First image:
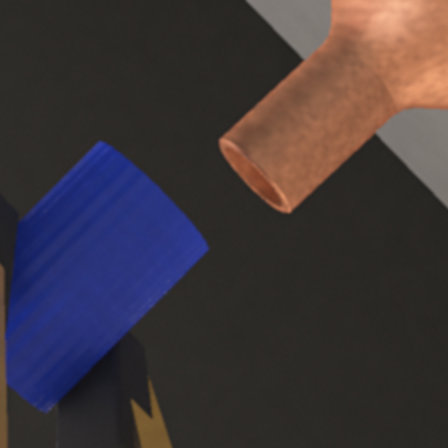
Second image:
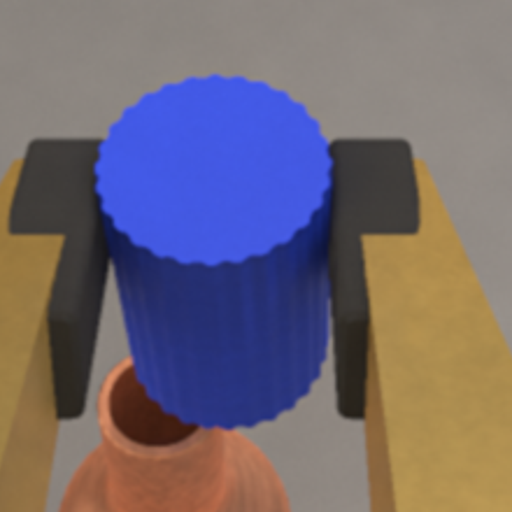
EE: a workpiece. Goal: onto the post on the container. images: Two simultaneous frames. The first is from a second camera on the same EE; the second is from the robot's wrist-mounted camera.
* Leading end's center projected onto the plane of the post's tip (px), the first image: (219, 134)
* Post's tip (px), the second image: (159, 400)
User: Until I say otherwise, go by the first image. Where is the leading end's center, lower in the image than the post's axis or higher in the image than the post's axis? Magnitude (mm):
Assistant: 6.9 mm higher
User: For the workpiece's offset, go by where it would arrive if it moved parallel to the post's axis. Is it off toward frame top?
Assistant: Yes
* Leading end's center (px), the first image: (153, 196)
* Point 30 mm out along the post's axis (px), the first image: (81, 336)
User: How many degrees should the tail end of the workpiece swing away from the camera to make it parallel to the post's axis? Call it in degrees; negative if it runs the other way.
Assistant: 1.3
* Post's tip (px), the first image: (253, 177)
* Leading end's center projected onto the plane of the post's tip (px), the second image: (231, 398)
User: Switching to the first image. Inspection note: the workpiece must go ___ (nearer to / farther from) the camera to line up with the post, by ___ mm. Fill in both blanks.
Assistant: Farther from, 2.9 mm
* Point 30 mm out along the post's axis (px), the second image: (138, 227)
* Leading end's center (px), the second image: (229, 339)
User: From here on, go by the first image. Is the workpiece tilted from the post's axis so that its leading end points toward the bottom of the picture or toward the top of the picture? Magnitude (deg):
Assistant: 2.2 degrees up
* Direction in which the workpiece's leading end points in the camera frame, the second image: [0.02, 0.64, 0.77]
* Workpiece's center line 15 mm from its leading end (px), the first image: (68, 280)
